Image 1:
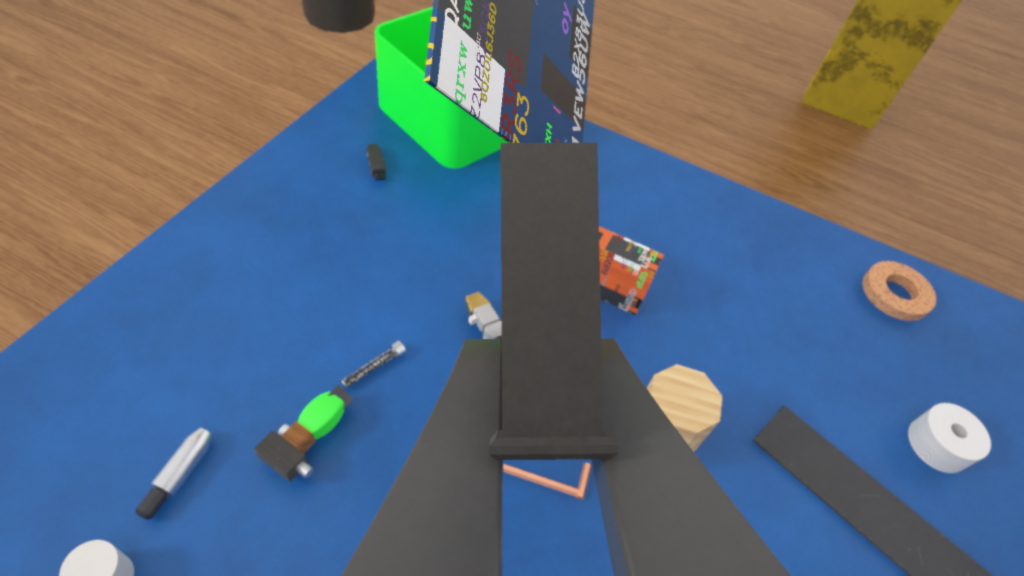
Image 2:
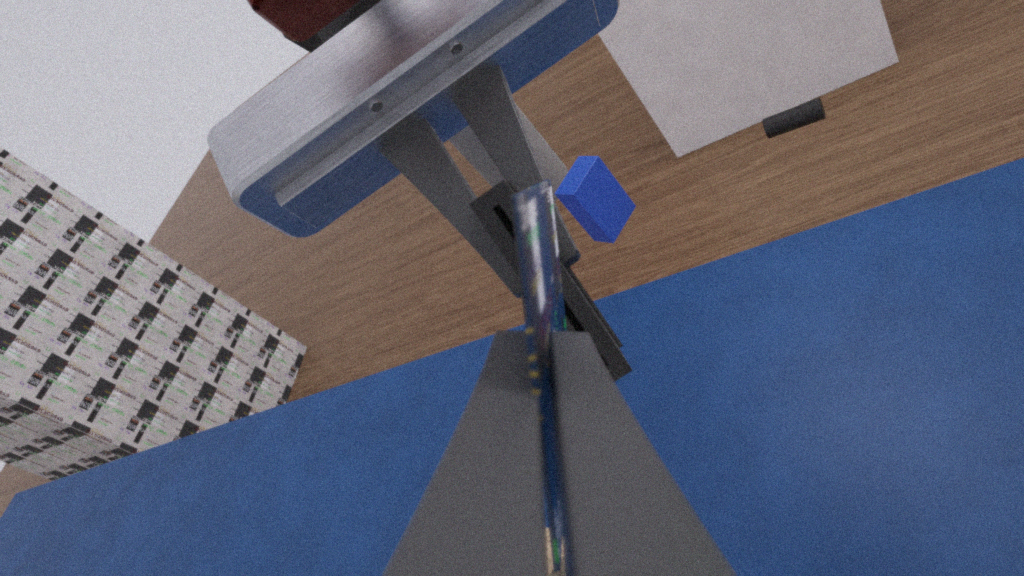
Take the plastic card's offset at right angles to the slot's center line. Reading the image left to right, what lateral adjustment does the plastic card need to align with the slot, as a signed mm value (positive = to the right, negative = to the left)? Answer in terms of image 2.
-2.0 mm

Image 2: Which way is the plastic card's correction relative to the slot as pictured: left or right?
Left

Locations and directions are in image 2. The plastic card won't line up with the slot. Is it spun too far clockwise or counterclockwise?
It's spun 28° too far clockwise.

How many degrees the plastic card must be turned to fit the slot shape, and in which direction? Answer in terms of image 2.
28° counterclockwise

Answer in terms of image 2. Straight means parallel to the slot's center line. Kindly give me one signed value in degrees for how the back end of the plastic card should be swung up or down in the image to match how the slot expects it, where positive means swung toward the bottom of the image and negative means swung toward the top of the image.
-5°

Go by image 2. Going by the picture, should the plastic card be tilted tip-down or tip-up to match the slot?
tip-down

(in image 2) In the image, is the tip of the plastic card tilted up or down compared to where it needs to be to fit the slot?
up

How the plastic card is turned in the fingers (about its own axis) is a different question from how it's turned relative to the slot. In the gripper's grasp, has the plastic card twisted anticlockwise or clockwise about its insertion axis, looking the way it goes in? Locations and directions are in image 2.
Anticlockwise

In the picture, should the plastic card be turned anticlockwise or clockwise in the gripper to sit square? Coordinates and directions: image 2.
clockwise

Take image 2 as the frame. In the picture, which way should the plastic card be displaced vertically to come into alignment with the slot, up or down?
Down

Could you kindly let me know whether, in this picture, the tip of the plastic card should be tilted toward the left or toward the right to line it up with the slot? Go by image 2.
The tip should be tilted toward the left.

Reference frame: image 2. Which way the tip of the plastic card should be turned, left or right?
It should be turned to the left.

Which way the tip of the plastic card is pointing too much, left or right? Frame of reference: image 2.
It points too much to the right.
